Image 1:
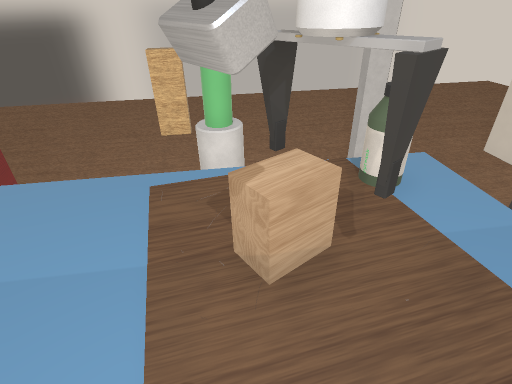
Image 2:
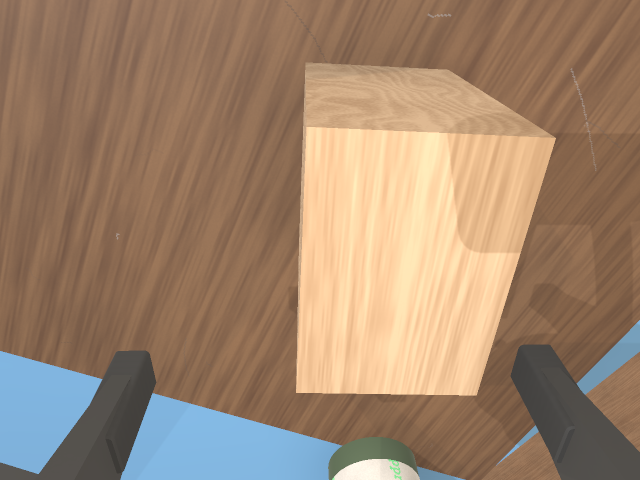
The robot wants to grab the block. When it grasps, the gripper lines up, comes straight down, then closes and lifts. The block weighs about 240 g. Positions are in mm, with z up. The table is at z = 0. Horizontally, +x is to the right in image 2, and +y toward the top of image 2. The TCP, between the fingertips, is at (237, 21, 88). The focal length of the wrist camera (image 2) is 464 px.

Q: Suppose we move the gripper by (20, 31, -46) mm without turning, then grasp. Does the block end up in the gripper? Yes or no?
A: Yes

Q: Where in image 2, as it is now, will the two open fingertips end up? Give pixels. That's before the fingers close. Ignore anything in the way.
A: (234, 200) and (537, 198)

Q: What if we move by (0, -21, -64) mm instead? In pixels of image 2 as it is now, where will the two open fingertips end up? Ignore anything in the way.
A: (204, 294) and (445, 291)

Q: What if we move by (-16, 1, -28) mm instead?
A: (127, 304) and (436, 301)

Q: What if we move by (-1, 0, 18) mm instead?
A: (128, 418) and (536, 410)

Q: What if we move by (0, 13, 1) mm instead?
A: (143, 333) and (525, 328)
